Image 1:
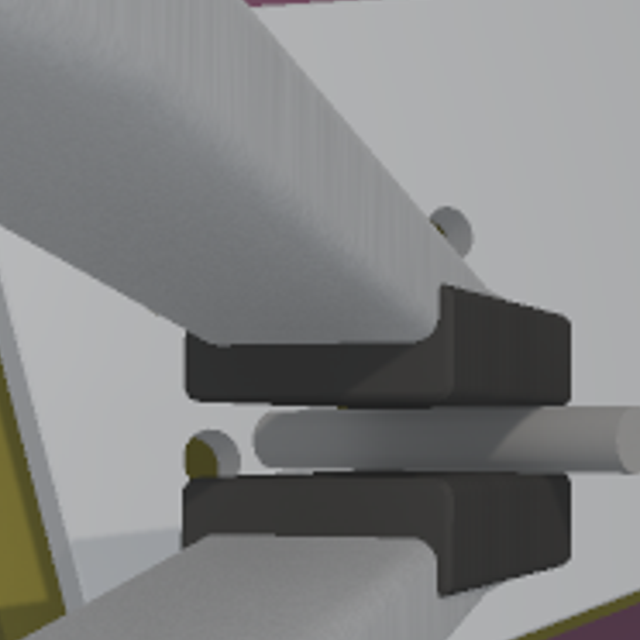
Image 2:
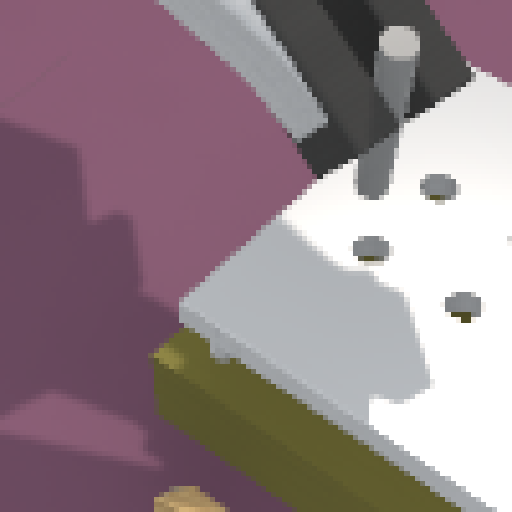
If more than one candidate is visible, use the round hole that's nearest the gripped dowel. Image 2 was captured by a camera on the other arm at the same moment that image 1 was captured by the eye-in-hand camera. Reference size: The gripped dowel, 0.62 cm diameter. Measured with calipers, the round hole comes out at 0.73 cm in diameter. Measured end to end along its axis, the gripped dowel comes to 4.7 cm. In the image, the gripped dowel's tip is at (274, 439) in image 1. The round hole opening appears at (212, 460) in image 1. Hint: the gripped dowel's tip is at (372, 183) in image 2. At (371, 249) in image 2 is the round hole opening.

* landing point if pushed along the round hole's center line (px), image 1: (205, 461)
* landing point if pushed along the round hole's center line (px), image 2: (368, 246)
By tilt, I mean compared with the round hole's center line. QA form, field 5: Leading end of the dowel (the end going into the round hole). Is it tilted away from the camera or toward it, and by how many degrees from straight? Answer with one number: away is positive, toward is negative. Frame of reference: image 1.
-12.4°
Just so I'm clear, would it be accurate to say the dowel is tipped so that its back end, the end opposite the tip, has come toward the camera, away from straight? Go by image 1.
No
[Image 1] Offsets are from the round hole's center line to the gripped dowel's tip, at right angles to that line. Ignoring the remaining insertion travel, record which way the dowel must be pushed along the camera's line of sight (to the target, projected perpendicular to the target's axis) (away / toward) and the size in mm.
Away, 0.9 mm
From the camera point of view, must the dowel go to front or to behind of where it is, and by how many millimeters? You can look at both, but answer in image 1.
To behind, 0.9 mm
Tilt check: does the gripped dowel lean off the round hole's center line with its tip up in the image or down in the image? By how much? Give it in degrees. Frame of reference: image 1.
up, 11.9 deg
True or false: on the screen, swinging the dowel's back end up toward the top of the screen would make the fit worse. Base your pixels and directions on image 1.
False
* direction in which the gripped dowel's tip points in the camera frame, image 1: [-0.80, 0.05, 0.60]
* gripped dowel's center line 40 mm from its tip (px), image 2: (395, 66)
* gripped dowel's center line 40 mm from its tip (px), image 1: (572, 439)
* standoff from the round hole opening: 16.6 mm
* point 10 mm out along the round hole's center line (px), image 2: (374, 212)
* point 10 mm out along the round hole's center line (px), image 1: (253, 447)
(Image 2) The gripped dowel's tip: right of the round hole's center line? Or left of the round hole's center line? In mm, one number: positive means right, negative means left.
-0.7
